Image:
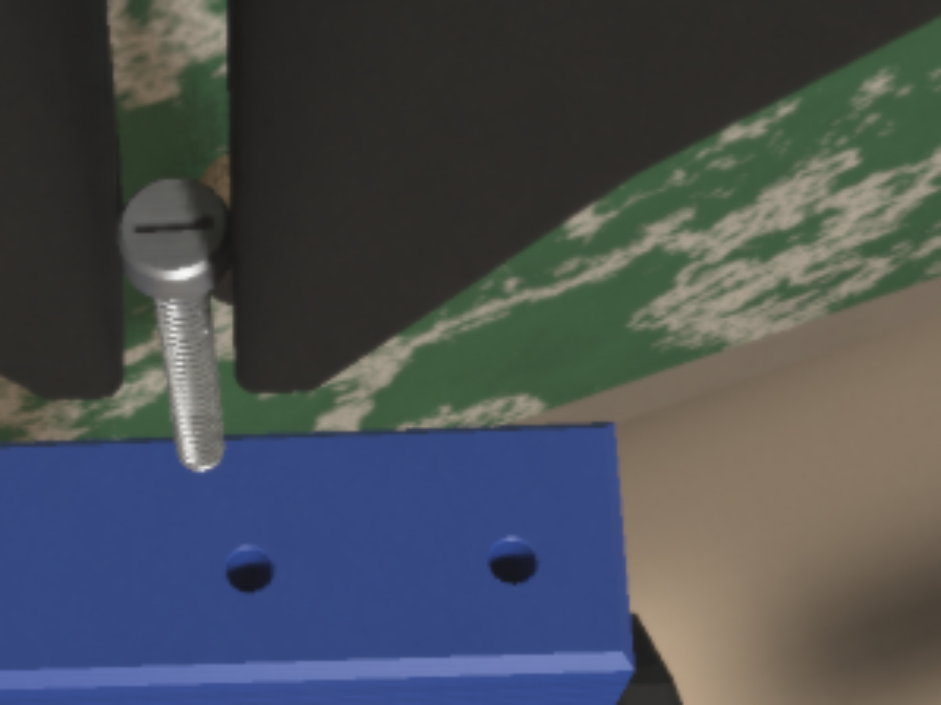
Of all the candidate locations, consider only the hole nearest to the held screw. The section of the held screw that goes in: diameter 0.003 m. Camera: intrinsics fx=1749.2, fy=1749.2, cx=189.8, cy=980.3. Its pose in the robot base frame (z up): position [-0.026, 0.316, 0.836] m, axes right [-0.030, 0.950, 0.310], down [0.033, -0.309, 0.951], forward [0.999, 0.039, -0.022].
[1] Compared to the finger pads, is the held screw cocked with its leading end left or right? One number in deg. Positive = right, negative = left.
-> +2

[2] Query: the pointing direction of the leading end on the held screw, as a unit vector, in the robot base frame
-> [0.98, 0.04, 0.20]

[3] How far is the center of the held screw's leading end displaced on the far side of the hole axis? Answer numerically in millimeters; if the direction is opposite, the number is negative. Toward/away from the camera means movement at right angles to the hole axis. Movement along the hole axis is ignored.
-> 0

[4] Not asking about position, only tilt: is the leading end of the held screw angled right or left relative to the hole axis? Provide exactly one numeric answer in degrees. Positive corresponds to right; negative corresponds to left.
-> +2

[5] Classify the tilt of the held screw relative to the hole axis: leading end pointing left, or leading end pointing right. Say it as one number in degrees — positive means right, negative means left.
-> +2

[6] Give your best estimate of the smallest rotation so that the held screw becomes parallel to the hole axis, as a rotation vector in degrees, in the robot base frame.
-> [0, 1, -2]

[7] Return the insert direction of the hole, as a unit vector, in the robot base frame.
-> [0.98, 0.00, 0.19]
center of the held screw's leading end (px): [200, 450]
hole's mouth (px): [249, 569]
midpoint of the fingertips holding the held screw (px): [177, 274]
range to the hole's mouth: 12.7 cm
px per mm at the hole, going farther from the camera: 13.1
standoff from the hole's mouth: 17 mm
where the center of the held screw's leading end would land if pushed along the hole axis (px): [206, 576]
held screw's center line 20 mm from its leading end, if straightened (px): [191, 244]
